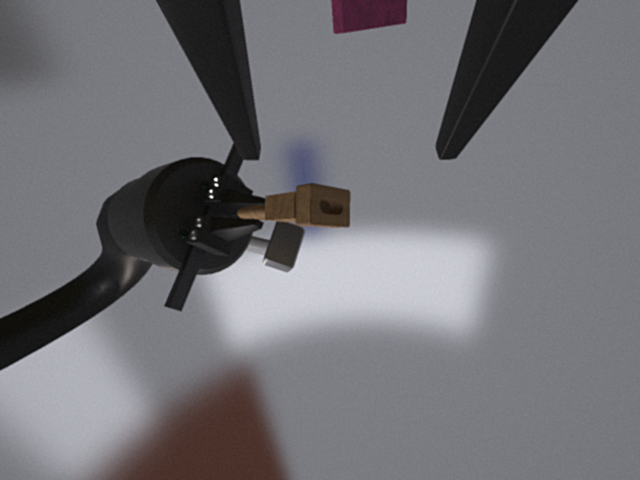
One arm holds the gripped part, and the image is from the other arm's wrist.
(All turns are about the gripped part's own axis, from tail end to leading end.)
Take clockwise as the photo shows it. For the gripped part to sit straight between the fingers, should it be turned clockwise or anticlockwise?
clockwise
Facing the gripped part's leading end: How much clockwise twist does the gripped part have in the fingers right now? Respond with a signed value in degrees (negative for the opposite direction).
-22
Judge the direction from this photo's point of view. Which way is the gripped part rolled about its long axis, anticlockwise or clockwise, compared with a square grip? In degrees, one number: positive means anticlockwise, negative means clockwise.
22
